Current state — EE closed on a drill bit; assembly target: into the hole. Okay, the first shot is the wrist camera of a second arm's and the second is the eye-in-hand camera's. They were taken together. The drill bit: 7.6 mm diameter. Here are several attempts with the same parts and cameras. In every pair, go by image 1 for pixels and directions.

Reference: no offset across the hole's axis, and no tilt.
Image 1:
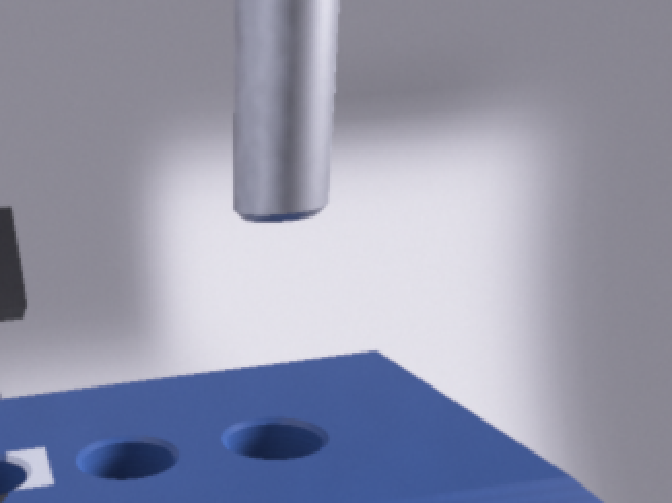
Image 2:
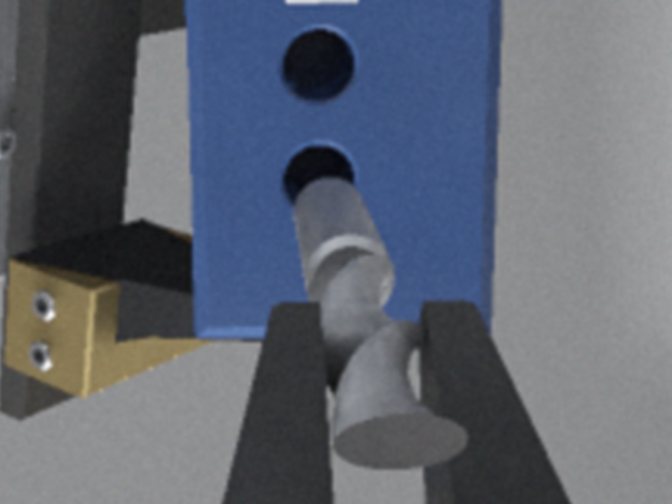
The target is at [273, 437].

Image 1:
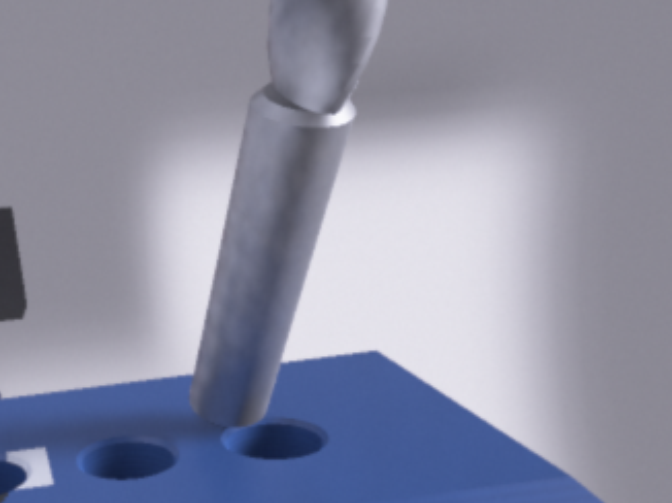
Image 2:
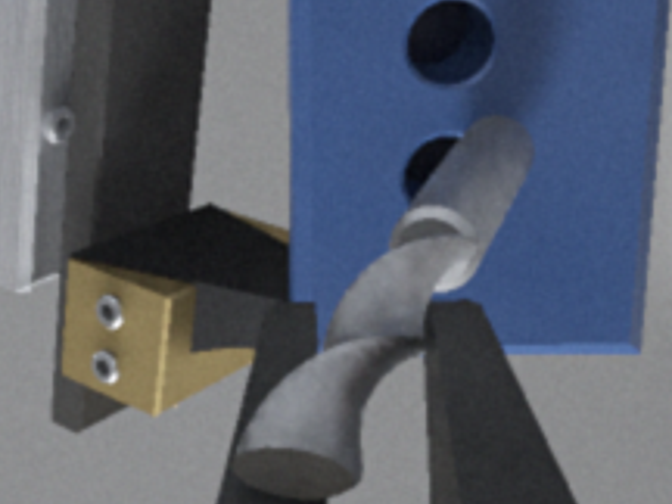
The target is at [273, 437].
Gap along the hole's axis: 2 mm

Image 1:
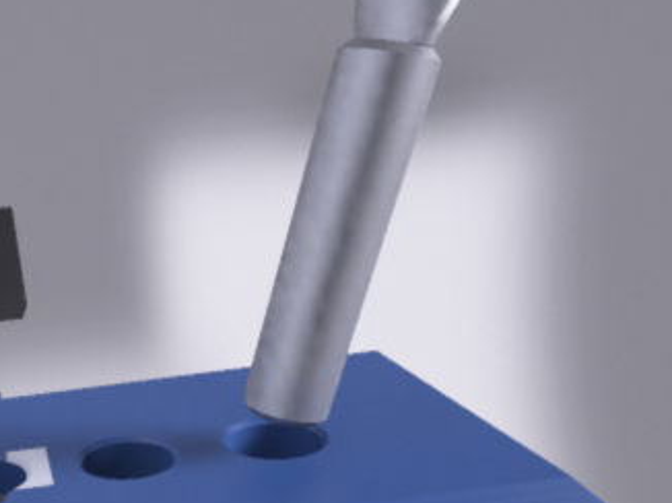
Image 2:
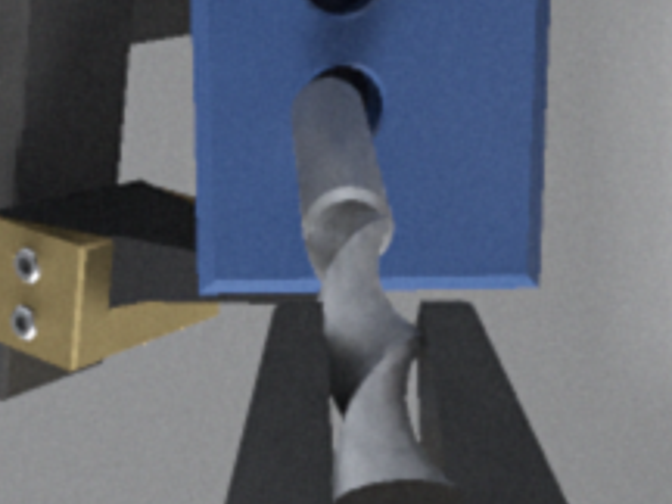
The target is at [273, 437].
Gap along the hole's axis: 3 mm

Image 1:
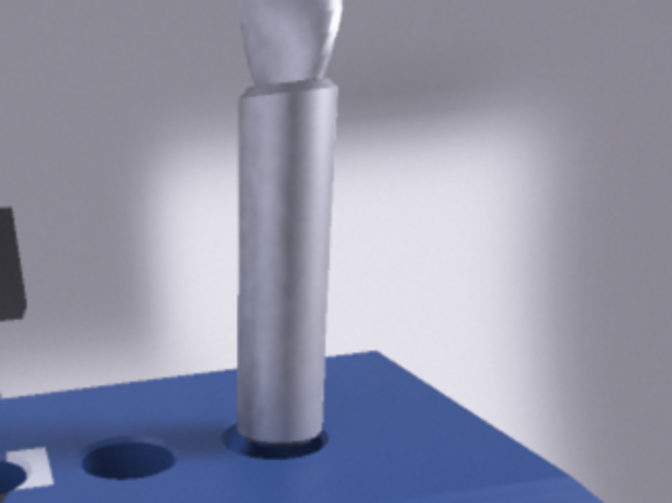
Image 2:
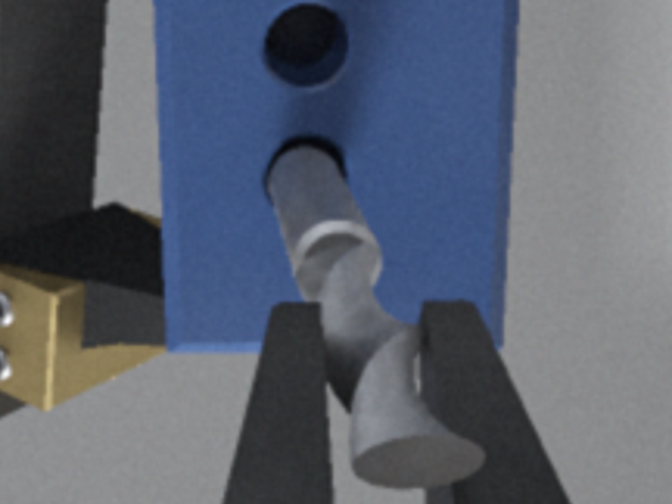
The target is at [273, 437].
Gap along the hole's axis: 0 mm
